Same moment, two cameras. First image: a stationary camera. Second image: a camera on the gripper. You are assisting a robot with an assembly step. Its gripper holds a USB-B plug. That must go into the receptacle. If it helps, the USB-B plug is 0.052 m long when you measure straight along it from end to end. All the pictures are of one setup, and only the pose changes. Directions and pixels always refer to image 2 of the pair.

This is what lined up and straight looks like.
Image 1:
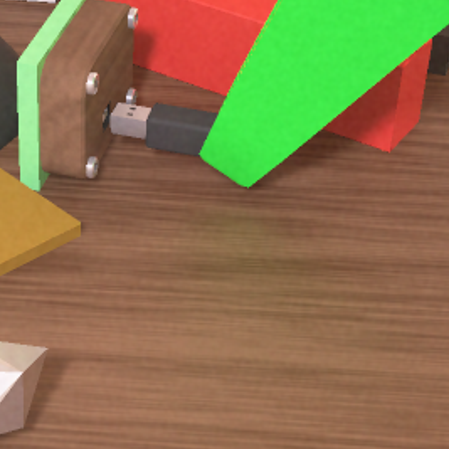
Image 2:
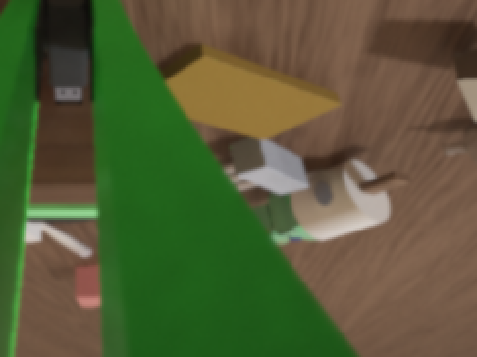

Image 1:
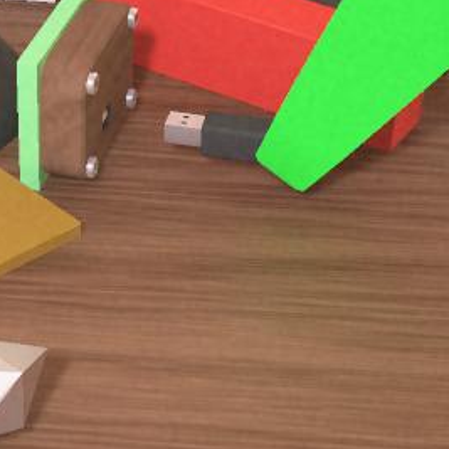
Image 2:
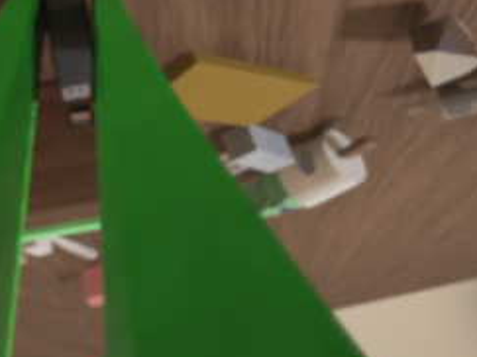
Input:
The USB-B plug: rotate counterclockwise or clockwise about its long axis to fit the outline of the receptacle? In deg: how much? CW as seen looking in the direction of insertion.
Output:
0°
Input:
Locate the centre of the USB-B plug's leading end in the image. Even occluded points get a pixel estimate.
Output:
[75, 87]
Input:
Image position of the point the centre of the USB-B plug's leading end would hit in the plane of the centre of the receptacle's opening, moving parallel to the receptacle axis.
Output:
[76, 113]

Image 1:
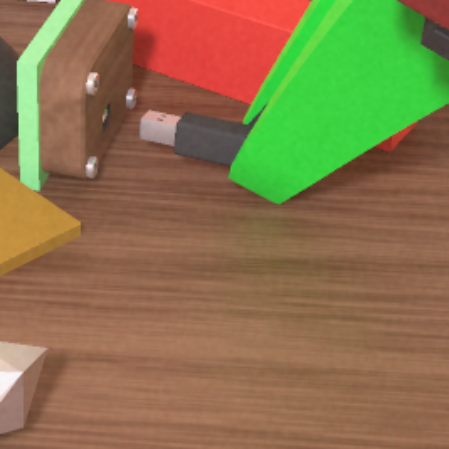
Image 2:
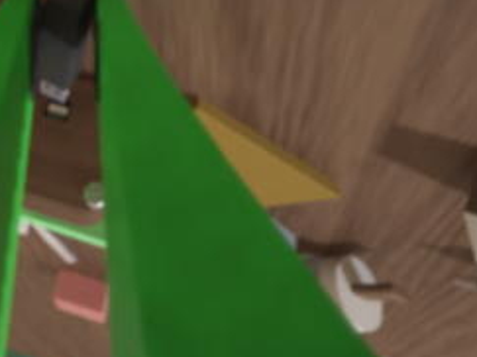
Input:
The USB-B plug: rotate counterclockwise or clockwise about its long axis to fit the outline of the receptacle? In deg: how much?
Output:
counterclockwise, 10°
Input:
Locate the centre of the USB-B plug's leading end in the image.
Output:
[56, 87]
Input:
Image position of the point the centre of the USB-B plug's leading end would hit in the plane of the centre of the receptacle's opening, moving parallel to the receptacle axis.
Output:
[56, 104]
